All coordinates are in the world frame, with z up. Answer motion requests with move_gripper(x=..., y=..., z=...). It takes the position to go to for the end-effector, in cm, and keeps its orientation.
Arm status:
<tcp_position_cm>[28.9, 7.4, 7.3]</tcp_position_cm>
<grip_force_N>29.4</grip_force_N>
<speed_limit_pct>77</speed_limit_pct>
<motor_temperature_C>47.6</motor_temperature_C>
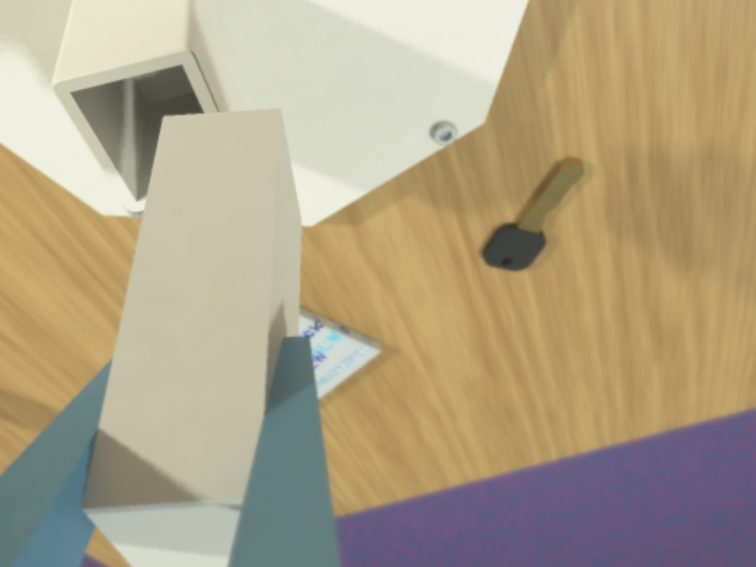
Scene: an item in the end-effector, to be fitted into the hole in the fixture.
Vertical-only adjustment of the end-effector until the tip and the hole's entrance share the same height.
move_gripper(x=28.9, y=7.4, z=5.9)
